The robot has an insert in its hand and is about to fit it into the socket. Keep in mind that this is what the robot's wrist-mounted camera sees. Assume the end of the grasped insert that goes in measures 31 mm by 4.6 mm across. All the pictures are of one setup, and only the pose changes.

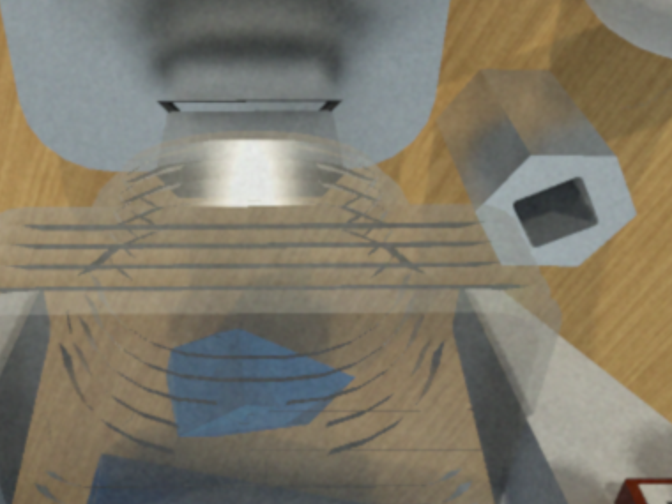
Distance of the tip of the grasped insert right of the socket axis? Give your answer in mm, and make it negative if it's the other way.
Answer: 0
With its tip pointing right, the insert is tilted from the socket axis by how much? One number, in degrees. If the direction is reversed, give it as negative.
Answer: 0
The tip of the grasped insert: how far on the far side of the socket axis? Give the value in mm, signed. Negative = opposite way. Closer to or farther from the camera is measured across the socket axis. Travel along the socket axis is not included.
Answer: 0
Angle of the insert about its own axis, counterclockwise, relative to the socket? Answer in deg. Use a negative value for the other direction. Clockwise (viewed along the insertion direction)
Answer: 0

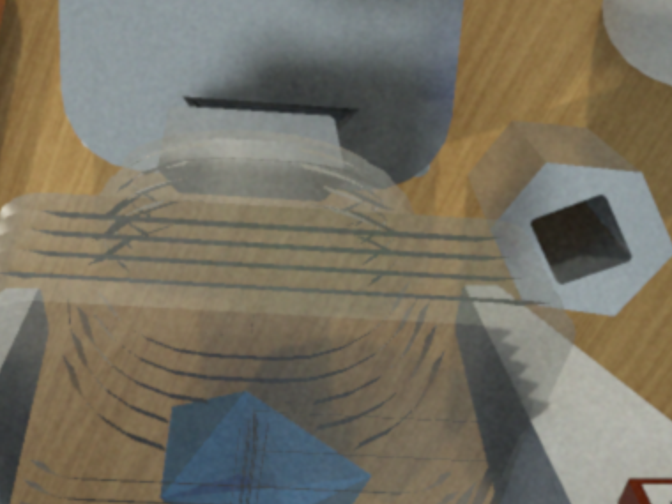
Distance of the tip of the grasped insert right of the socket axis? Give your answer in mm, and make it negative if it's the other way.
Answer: -2
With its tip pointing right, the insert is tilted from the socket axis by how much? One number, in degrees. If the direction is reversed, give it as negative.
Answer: -10
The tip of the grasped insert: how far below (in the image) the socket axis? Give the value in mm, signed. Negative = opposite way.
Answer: -1
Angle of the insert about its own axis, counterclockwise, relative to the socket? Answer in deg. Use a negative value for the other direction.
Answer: -4
